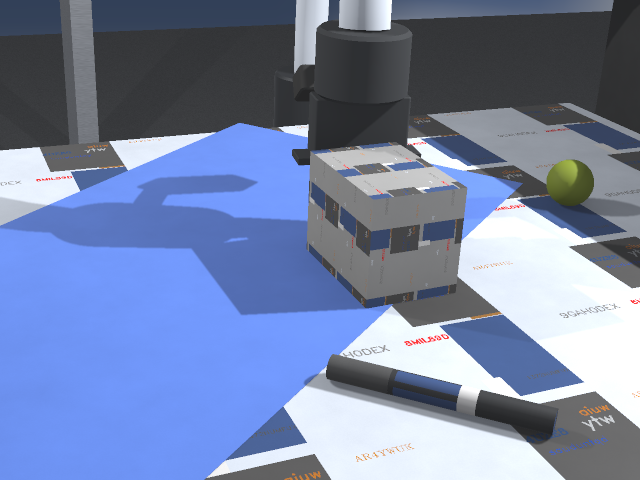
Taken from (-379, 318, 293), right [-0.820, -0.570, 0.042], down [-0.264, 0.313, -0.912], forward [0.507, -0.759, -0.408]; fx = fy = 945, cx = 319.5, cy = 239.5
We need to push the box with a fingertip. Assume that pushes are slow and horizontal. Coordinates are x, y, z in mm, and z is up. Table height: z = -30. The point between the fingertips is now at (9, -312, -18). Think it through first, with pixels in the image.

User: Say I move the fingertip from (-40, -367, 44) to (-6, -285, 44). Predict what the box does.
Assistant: Center of mass: (381, 220)
Path: (441, 147) to (354, 163)
Looking along the push, its line passes 45 mm right of the center of mass.
Pushing on the right turns it counterclockwise.
Answer: It slides, and turns counterclockwise by about 35° (seen from above).
